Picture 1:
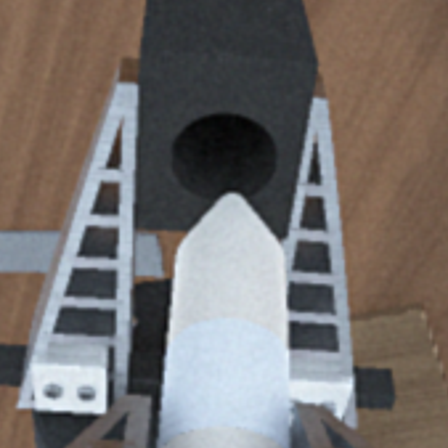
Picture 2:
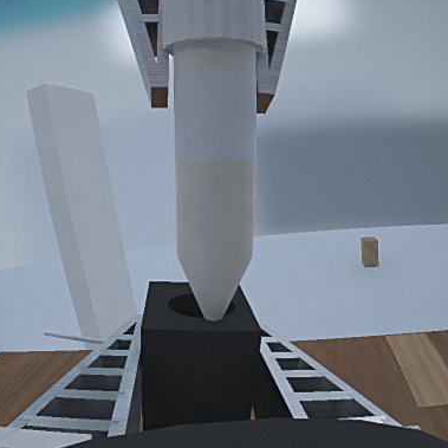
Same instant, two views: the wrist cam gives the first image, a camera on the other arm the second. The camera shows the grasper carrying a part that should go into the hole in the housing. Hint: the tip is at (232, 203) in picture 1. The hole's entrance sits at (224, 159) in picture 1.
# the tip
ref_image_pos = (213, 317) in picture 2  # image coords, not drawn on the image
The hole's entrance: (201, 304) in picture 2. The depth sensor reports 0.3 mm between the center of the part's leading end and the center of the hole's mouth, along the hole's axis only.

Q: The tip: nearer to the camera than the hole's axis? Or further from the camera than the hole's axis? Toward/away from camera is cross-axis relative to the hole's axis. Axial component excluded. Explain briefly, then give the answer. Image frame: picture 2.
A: Picture 2: tip at (213, 317), hole at (201, 304)
Picture 1: tip at (232, 203), hole at (224, 159)
Let g be the gap along the axis, d the offset away from picture 2's camera, and s the offset to the right in picture 2
s ≈ 3.5 mm
In picture 2 it looks -3.2 mm out along the axis: 0.93 g + 0.35 d - 0.01 s = -3.2
In picture 1 it looks 8.6 mm out along the axis: 0.54 g - 0.82 d + 0.19 s = 8.6
Solving: g = 0.2 mm, d = -9.6 mm
Final answer: Nearer

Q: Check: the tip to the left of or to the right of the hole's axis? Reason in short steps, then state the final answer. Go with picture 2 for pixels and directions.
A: Tip at (213, 317), hole at (201, 304)
Gap along the axis ≈ 0.3 mm
Pushed straight in, it lands at (213, 317)
Its miss has a component of 12.4 px to the right
Scale that way ≈ 3.57 px/mm
Offset = 12.4 / 3.57 = 3.5 mm
Final answer: Right

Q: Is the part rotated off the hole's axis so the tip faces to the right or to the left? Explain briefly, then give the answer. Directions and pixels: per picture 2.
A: Tip at (213, 317)
50 mm back along its center line: (215, 123)
If it were straight, that would be at (222, 124)
The difference has a component of 7.3 px to the left
At about 4.2 px/mm, that's 7.3 / 4.2 = 1.7 mm
Its tail end leans asin(1.7 / 50) = 2° that way, so its tip points to the right
Final answer: Right

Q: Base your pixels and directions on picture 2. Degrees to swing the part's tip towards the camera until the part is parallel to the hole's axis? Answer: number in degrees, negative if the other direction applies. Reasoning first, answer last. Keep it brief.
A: If it were straight, the part would be seen about 68° from end-on
It's seen about 66° from end-on
Its tail end leans 68 - 66 = 2° nearer to the camera, so its tip points further from the camera
Final answer: 2
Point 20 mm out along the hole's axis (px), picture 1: (226, 224)
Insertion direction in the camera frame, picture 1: [0.04, -0.75, 0.66]
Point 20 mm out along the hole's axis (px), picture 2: (204, 236)
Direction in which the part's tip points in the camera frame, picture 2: [0.01, 0.92, 0.40]
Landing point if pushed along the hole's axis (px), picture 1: (232, 202)
